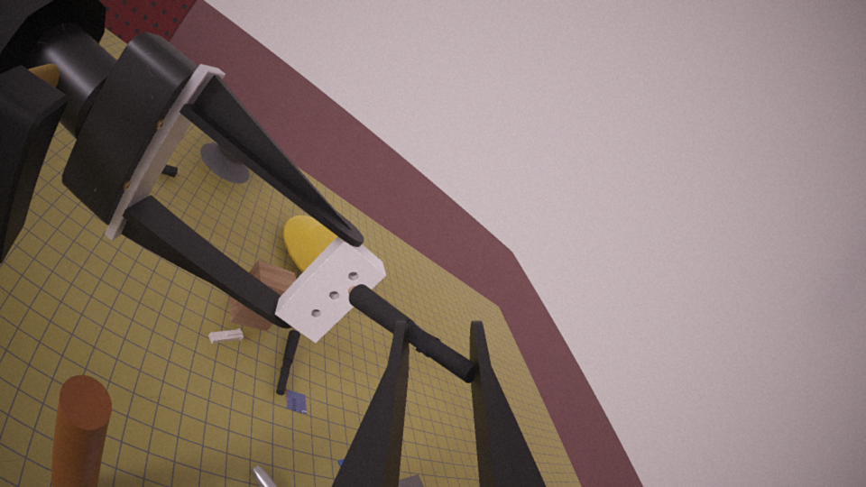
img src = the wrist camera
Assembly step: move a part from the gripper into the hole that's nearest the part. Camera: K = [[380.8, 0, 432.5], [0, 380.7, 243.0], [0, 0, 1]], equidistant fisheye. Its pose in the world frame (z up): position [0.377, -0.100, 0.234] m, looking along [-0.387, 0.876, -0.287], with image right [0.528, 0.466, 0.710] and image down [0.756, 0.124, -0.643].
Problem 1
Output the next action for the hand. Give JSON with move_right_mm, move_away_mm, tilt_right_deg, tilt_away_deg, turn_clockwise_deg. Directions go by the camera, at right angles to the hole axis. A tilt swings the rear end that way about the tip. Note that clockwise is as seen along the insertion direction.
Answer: {"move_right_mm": 1.1, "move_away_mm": 0.3, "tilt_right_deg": -29, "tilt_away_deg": 0, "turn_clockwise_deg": 0}
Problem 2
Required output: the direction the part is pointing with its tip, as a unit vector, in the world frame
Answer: [-0.83, 0.26, -0.49]
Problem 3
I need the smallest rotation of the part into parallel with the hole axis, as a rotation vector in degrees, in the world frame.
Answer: [16, 13, -20]
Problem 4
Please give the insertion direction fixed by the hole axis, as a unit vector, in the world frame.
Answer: [-0.75, 0.64, -0.18]
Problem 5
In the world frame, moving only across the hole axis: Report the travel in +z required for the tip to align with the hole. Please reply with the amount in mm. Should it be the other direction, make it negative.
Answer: 0.6
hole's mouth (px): [353, 276]
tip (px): [352, 290]
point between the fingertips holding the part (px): [439, 336]
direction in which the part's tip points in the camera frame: [-0.67, -0.29, 0.69]
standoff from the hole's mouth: 13.9 mm
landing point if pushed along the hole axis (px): [351, 276]
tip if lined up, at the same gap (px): [354, 290]
